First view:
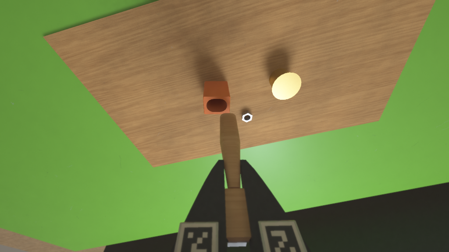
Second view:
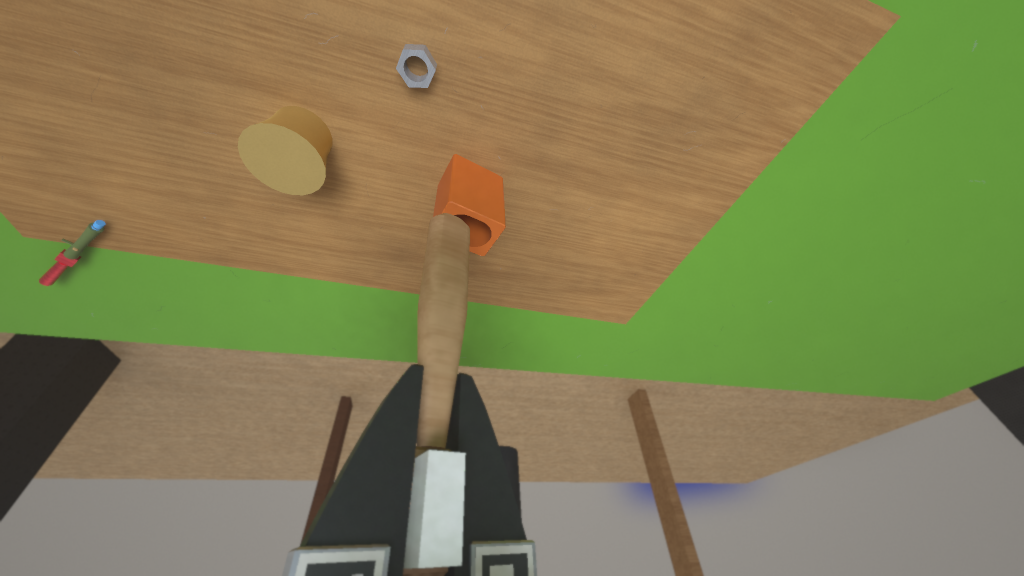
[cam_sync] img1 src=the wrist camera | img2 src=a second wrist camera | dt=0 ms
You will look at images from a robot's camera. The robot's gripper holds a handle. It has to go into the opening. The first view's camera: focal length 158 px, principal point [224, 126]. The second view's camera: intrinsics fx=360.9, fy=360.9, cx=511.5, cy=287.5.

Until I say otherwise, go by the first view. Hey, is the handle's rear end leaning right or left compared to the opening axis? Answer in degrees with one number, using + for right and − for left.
-2
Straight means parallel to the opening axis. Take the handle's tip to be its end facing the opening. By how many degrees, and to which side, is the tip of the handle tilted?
2° to the right
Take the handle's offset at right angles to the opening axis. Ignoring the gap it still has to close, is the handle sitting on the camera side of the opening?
No
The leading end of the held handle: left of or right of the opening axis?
Right
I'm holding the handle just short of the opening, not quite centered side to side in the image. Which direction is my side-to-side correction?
Leftward.
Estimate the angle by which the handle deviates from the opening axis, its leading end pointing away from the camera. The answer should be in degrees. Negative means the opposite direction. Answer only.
4
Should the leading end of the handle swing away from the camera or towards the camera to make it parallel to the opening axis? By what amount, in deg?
Towards, 4 deg
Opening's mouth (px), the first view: [216, 105]
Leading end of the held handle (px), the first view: [227, 115]
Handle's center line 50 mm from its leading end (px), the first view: [230, 148]
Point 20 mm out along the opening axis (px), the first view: [217, 116]
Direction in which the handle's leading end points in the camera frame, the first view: [-0.03, -0.56, 0.83]
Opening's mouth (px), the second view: [467, 231]
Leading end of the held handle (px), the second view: [450, 220]
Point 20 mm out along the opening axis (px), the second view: [466, 264]
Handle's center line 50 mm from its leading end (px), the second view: [441, 331]
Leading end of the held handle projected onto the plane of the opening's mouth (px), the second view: [451, 208]
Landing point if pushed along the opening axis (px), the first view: [227, 111]
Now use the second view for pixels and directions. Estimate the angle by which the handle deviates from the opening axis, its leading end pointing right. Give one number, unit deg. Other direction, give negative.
0
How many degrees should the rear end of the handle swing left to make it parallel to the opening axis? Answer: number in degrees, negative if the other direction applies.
0
